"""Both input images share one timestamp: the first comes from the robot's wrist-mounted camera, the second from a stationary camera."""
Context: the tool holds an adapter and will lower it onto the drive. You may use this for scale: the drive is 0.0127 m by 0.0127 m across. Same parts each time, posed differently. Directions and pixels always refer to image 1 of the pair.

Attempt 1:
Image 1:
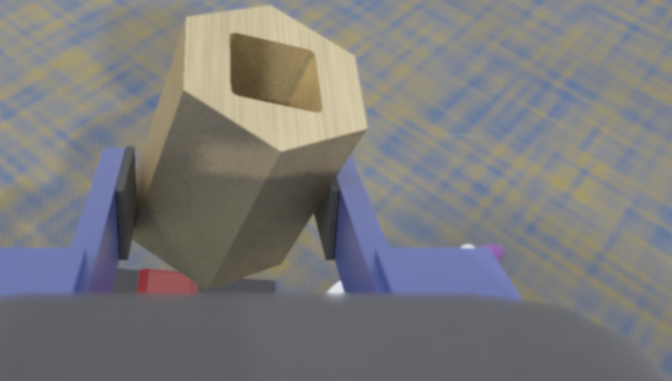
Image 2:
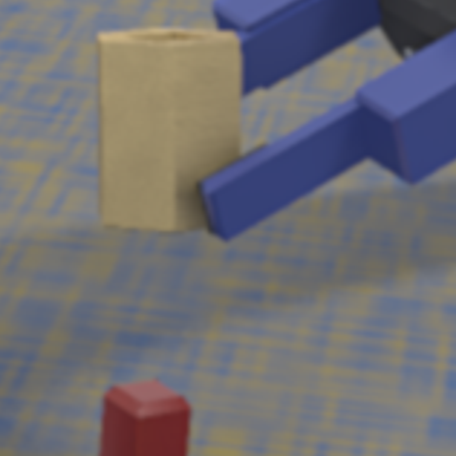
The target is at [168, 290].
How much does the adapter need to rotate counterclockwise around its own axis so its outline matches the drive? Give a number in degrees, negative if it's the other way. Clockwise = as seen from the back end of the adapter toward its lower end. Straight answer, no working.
-1
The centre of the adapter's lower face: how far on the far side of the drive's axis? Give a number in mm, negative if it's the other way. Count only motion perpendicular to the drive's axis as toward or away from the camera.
-4.4
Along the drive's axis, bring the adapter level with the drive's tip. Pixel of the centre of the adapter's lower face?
[190, 312]

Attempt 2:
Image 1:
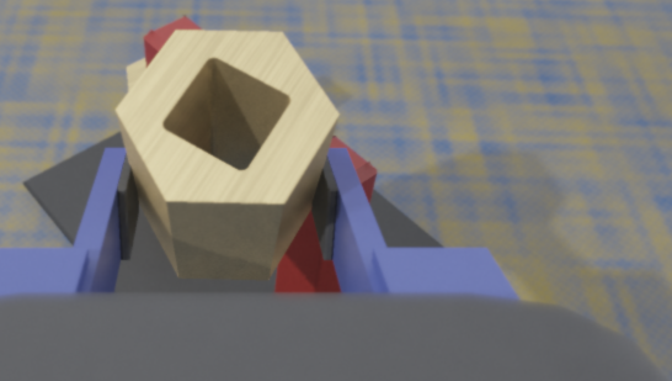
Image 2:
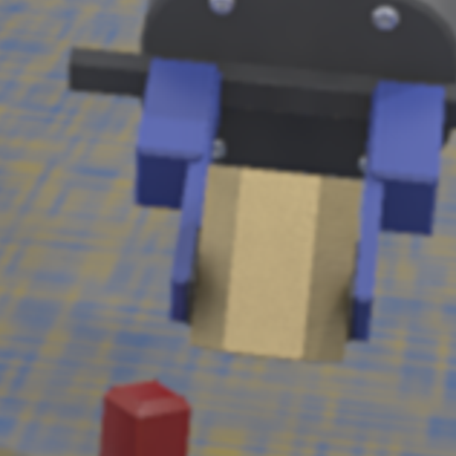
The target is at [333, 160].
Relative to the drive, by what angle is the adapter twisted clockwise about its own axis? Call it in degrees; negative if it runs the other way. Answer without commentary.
-20
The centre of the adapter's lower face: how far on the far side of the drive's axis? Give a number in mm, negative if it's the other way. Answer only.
-17.8
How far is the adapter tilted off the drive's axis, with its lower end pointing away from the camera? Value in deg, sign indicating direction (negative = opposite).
17
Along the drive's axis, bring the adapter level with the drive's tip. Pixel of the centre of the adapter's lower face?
[224, 222]
